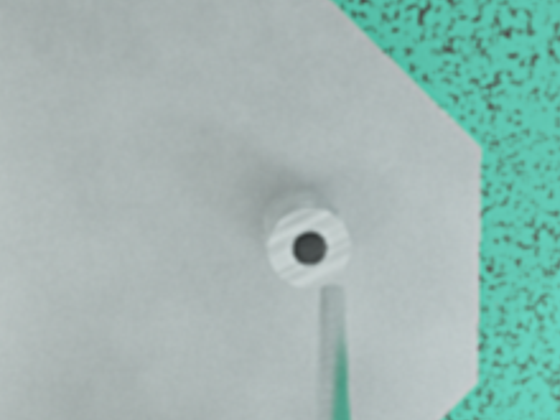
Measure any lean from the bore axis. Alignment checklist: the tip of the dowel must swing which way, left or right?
left
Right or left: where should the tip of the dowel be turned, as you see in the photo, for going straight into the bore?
left
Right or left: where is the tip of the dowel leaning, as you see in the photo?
right
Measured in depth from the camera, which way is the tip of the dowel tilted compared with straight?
Away from the camera
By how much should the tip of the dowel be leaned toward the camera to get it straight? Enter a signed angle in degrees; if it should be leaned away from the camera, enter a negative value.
2.7°
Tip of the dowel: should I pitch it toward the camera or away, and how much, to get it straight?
Toward, 2.7°
